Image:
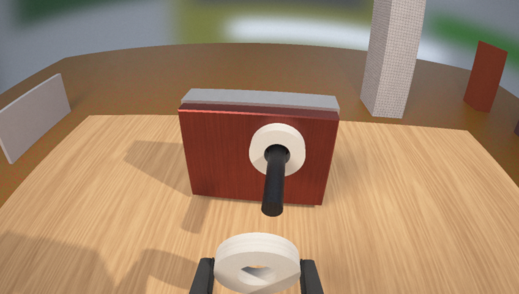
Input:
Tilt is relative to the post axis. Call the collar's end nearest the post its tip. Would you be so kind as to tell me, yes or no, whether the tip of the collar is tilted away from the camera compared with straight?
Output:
Yes
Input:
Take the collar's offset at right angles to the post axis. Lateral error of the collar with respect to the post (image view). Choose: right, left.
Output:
Left
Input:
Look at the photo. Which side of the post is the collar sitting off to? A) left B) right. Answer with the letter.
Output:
A
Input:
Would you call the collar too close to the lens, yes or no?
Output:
No
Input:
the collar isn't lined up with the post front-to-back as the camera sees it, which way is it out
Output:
back, away from the camera
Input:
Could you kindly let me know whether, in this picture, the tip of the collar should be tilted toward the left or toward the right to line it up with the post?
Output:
The tip should be tilted toward the right.
